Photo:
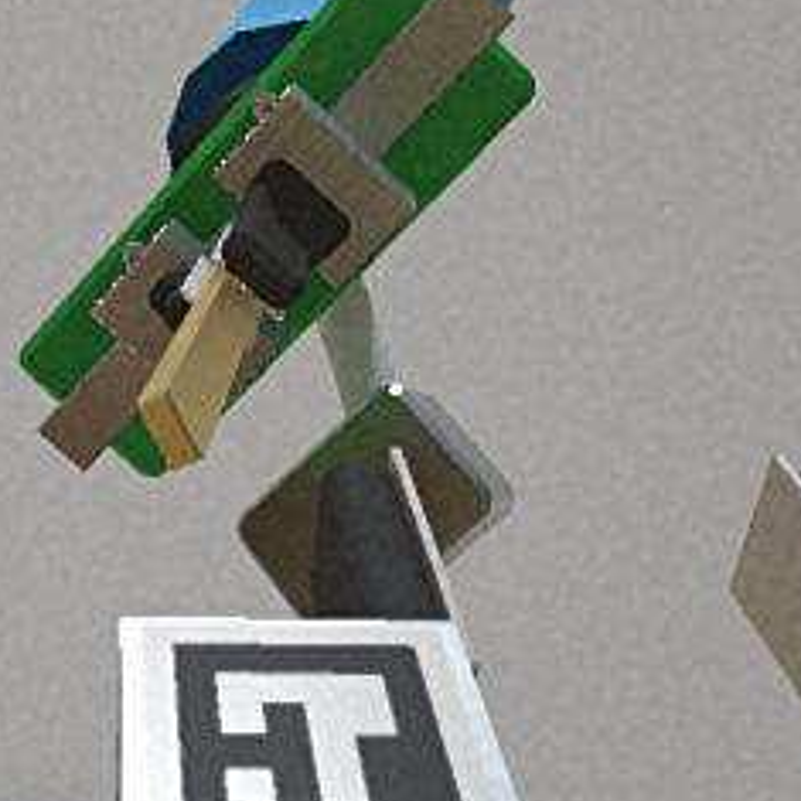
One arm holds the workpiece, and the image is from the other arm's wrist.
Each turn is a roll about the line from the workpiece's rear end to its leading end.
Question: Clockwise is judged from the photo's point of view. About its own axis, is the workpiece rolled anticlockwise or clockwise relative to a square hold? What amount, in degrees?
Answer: clockwise, 20.6°

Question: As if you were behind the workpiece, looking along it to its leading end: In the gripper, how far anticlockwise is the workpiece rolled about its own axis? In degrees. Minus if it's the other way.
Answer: 20.6

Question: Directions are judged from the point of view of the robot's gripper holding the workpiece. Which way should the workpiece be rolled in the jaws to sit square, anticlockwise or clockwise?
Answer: clockwise
